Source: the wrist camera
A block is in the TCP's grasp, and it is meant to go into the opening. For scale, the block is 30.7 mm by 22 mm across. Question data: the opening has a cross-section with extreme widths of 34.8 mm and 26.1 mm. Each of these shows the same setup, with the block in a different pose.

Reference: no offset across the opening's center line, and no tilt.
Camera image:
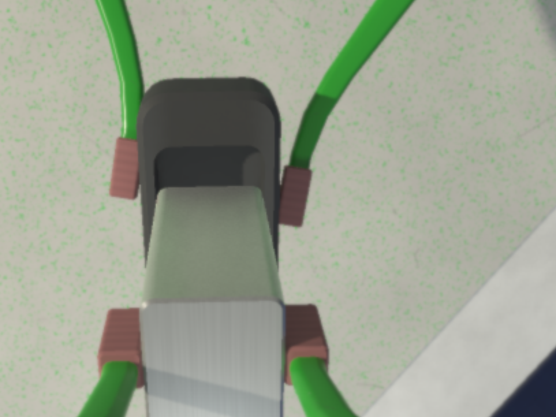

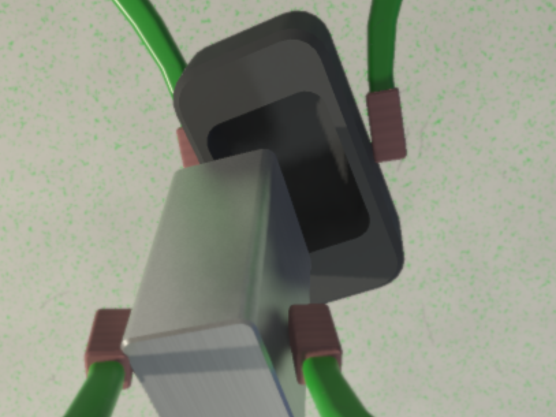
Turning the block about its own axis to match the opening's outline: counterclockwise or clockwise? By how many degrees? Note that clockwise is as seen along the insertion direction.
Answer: counterclockwise, 6°
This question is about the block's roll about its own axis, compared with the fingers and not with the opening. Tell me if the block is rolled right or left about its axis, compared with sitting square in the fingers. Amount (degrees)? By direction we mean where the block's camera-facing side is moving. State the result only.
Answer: left, 18°

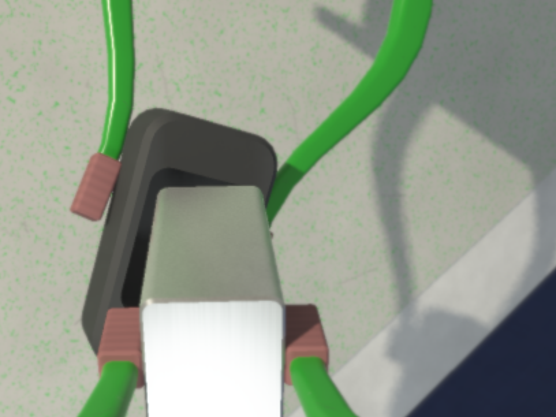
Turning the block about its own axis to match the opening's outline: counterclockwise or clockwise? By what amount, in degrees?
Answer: clockwise, 19°
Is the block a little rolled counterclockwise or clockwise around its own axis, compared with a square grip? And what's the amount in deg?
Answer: 0°

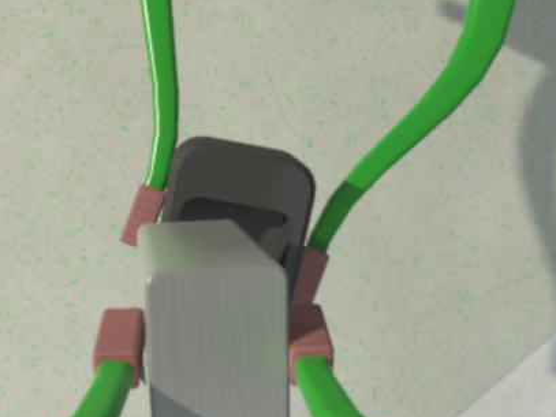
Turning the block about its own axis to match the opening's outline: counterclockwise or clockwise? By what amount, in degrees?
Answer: clockwise, 12°
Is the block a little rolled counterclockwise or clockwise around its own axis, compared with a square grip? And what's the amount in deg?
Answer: 0°

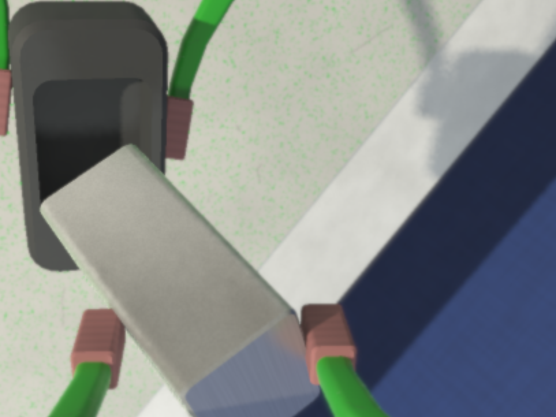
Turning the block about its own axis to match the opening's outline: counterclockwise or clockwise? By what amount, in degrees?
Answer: clockwise, 26°
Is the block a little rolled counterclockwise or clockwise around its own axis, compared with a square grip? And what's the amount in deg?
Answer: counterclockwise, 16°

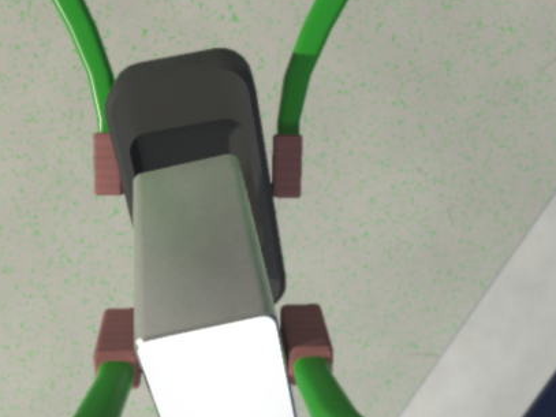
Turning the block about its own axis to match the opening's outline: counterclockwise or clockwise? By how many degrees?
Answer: clockwise, 1°
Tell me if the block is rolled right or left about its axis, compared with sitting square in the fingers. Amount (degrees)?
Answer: left, 11°

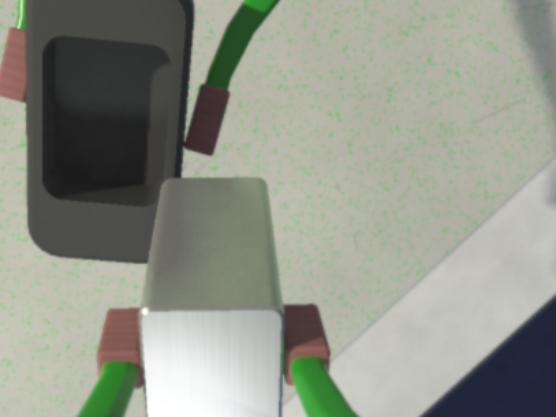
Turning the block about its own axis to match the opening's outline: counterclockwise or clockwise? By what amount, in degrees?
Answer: clockwise, 7°
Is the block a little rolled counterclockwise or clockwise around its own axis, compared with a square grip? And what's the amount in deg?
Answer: 0°

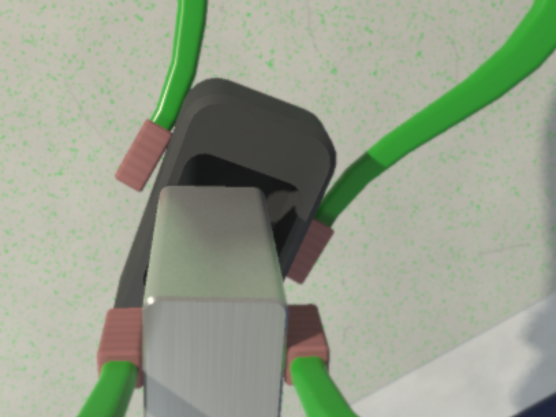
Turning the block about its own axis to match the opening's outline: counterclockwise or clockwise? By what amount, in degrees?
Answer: clockwise, 19°
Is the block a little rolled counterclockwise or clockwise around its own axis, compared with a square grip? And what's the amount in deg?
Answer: clockwise, 3°
